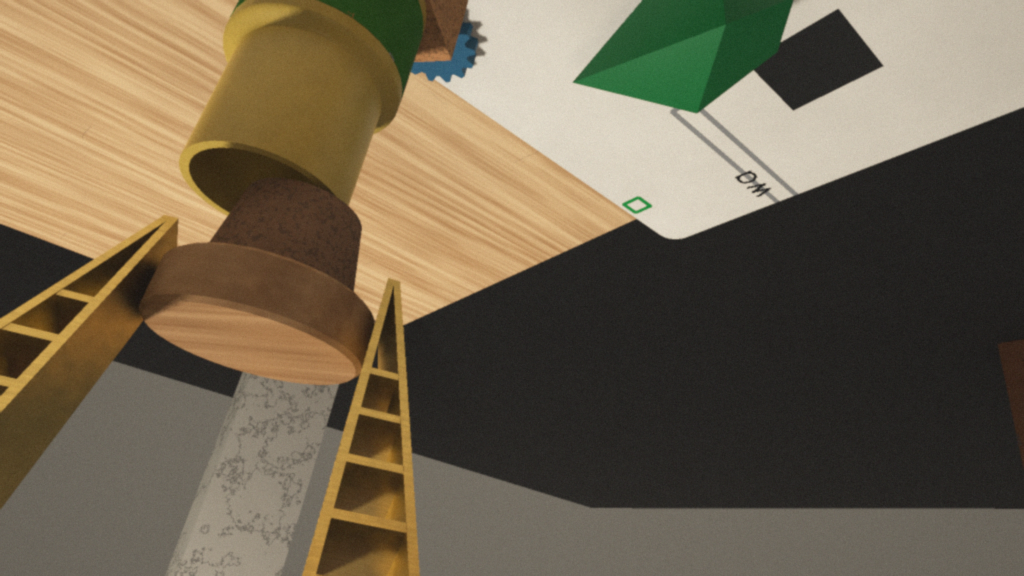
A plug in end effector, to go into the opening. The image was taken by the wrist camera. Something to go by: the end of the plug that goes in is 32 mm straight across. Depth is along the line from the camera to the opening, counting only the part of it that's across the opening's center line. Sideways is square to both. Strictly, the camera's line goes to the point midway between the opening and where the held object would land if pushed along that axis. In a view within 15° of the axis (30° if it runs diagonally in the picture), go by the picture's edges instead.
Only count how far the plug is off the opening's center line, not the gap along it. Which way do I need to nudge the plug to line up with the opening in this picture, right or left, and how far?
Left, 10 mm

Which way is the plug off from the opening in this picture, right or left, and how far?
Right, 10 mm

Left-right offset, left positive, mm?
-10 mm
